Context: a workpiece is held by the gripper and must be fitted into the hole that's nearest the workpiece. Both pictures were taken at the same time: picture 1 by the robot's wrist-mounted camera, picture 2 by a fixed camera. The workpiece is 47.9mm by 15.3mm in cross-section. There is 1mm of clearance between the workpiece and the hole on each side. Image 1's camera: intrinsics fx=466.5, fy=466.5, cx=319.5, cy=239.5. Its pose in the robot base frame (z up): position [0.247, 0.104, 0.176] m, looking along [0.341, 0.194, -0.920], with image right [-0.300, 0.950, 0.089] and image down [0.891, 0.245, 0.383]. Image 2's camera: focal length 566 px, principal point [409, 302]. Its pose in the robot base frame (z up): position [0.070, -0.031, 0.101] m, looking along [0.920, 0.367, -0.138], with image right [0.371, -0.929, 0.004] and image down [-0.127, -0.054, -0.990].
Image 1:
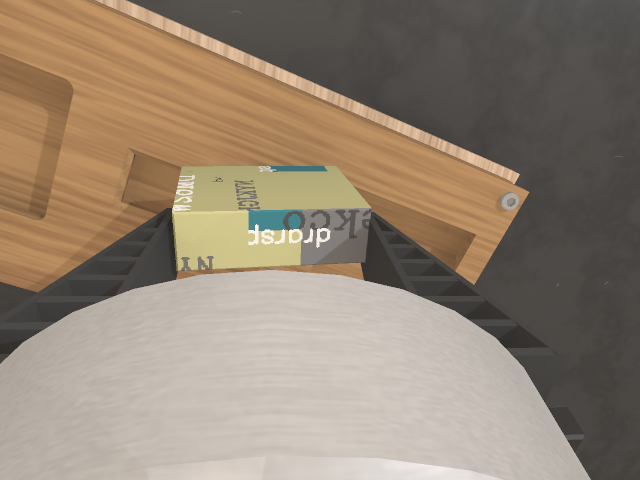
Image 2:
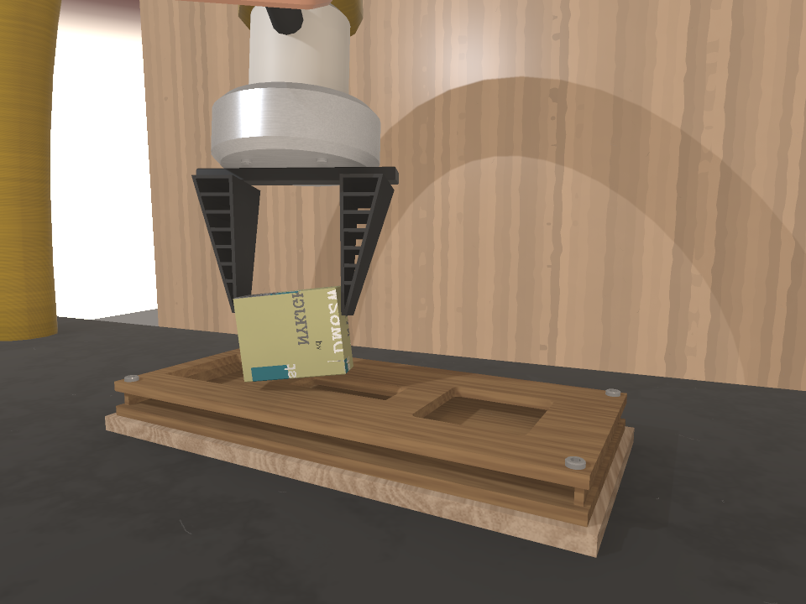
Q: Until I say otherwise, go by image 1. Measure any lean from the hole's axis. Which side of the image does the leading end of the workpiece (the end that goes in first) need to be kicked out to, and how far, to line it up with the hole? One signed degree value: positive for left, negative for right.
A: -7°
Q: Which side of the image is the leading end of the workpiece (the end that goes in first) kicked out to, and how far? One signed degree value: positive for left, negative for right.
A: 7°
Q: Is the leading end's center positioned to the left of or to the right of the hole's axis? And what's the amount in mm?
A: 17.2 mm right
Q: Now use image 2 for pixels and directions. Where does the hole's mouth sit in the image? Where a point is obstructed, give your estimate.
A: [347, 386]
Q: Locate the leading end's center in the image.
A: [299, 374]
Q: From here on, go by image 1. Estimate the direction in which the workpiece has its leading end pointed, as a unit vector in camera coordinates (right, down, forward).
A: [-0.20, -0.41, 0.89]
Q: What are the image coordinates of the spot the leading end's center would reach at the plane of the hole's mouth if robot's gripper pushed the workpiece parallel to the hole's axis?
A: [261, 183]
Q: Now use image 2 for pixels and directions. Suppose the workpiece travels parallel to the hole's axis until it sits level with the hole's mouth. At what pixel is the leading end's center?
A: [300, 389]
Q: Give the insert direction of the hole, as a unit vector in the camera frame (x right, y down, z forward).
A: [0.00, 0.99, 0.14]
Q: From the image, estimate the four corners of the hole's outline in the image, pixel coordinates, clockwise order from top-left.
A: [294, 383], [315, 375], [402, 388], [383, 398]
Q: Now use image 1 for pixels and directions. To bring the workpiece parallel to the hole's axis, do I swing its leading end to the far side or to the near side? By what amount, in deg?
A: 0°
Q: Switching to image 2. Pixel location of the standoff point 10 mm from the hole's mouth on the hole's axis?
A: [347, 365]
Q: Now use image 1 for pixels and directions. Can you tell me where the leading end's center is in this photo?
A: [261, 189]
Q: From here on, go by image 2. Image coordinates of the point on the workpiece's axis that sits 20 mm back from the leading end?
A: [294, 332]
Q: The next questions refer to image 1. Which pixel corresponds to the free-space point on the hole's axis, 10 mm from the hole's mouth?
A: [195, 216]
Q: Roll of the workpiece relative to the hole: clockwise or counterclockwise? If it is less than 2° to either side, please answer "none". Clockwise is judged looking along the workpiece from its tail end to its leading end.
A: counterclockwise
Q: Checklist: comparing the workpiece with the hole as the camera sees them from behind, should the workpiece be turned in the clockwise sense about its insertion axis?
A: Yes
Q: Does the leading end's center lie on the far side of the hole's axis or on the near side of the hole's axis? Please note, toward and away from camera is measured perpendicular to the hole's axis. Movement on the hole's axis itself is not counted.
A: near side
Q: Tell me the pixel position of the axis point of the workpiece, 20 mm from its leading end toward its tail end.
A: [267, 211]
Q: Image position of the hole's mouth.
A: [200, 206]
